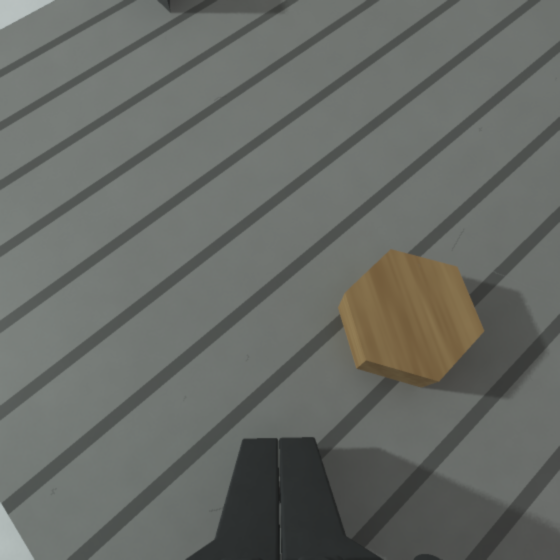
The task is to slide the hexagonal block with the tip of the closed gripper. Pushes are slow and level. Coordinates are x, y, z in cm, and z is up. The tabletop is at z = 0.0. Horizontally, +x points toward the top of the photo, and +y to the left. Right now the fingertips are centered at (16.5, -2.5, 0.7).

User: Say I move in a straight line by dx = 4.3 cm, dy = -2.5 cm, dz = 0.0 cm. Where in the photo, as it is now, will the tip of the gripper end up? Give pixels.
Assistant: (369, 295)

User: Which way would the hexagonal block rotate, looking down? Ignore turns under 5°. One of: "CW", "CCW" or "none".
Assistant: CW

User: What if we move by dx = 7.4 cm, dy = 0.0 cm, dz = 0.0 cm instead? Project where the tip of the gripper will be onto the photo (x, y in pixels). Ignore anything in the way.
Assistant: (279, 199)
